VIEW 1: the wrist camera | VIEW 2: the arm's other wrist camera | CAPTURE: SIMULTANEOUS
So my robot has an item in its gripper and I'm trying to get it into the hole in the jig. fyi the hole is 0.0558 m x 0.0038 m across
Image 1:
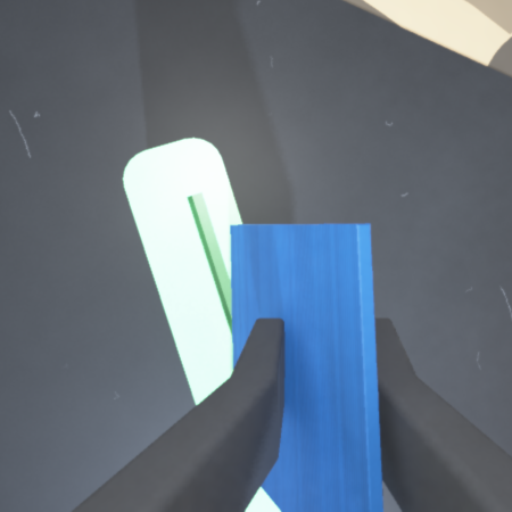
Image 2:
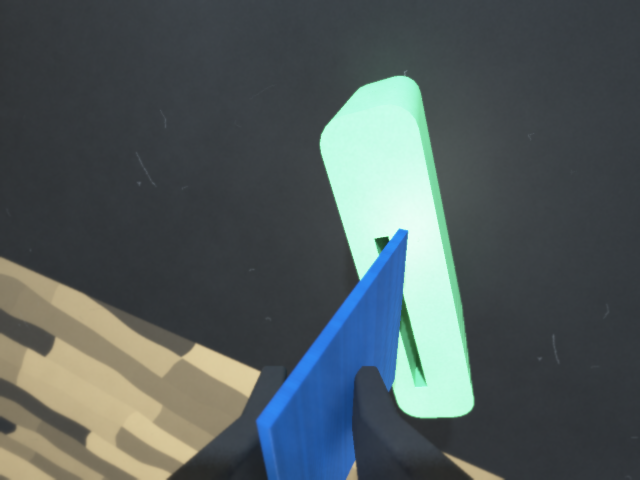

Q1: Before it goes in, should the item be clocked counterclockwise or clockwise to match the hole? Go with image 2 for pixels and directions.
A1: counterclockwise
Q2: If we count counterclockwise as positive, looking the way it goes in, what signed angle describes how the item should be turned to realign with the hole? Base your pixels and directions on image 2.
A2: 17.0°
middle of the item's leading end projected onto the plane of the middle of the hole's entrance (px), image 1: (235, 327)
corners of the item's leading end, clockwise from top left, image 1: (229, 224), (238, 224), (243, 452), (234, 455)
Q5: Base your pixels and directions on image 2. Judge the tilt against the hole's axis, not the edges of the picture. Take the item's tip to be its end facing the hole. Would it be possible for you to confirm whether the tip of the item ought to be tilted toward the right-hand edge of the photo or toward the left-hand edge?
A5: It ought to be tilted toward the left-hand edge.
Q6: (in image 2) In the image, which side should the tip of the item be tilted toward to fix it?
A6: Left
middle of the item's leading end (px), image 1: (236, 336)
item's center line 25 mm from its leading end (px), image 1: (278, 361)
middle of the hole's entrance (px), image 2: (402, 319)
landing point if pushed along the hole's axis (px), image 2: (398, 297)
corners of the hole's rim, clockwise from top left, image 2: (374, 239), (388, 236), (427, 387), (415, 387)
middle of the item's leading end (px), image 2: (396, 312)
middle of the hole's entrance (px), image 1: (227, 297)
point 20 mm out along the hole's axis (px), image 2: (399, 368)
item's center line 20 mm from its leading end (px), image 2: (367, 364)
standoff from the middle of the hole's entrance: 7.4 mm
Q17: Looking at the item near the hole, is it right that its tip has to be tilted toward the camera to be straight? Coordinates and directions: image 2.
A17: No
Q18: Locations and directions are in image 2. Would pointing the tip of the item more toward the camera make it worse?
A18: Yes
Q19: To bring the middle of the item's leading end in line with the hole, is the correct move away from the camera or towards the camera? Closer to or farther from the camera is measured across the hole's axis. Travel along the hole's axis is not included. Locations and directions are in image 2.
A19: away
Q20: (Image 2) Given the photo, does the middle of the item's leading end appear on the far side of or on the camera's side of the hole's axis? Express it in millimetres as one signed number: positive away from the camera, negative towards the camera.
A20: -7.9
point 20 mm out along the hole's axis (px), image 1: (229, 320)
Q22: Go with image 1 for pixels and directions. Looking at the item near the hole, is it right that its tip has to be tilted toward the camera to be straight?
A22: Yes
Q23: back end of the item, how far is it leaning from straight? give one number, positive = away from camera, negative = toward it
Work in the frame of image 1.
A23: -3.3°
